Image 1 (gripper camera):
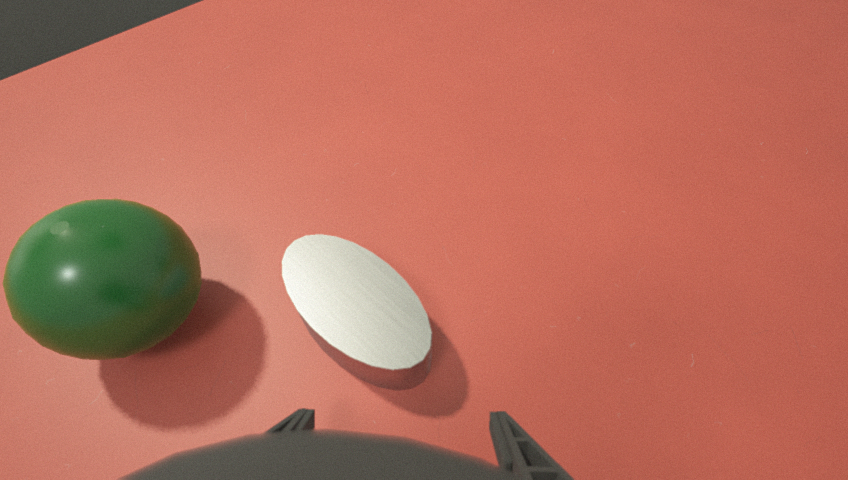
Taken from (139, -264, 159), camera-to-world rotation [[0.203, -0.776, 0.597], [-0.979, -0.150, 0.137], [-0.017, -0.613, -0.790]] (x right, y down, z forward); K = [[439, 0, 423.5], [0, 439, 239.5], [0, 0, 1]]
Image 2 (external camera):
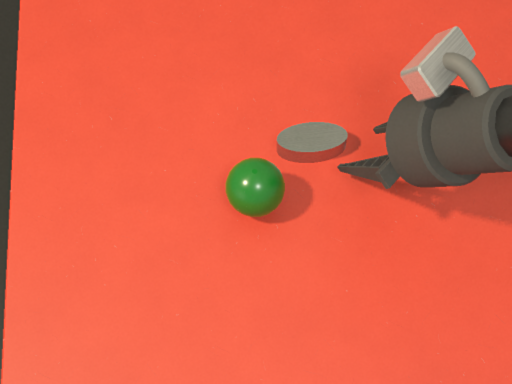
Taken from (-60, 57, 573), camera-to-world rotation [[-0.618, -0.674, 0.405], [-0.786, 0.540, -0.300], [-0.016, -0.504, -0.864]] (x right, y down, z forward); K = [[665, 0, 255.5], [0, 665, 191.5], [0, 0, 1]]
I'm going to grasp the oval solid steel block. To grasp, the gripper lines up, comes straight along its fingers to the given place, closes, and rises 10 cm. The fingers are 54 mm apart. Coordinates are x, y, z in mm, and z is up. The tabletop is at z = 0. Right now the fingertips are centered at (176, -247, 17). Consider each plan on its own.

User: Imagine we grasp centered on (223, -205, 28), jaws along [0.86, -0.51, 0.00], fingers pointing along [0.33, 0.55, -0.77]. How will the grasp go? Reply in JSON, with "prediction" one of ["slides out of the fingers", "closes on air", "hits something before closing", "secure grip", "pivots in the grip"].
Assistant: {"prediction": "closes on air"}

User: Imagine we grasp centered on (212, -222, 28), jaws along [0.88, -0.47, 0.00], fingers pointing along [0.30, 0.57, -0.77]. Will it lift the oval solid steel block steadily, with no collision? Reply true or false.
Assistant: false

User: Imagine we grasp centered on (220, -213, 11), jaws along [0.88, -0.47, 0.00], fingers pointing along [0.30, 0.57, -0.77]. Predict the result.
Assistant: It's held firmly, and lifts cleanly.

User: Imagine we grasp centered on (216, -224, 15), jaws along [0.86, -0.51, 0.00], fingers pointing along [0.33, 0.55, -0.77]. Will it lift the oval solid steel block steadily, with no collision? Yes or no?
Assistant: Yes

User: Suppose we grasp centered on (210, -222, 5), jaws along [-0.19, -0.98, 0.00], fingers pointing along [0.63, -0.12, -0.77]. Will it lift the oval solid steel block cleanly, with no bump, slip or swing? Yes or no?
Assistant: No

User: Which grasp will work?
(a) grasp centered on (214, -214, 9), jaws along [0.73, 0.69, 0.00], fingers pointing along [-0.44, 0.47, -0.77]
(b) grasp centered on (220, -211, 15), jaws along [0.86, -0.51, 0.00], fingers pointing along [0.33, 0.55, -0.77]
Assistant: (b)

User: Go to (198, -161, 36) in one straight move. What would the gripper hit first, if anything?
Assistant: The ball

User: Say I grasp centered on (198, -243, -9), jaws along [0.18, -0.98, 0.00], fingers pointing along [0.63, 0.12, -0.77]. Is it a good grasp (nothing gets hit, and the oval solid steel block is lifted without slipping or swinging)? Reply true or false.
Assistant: false

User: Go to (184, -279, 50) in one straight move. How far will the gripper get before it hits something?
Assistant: All the way
